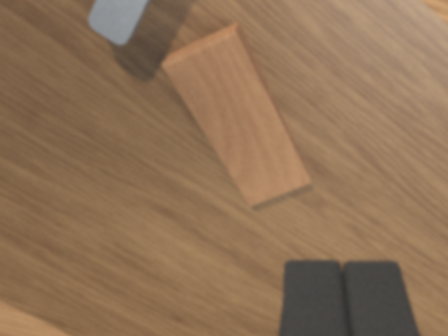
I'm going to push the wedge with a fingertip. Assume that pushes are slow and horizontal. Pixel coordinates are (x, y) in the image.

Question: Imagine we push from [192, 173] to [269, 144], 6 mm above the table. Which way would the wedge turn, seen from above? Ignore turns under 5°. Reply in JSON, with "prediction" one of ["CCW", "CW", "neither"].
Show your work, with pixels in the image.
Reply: In the image, it goes mostly right.
The center of mass is at [234, 105].
The push's line passes below the center of mass.
Pushing right, below the center of mass, turns it counterclockwise.
Answer: {"prediction": "CCW"}
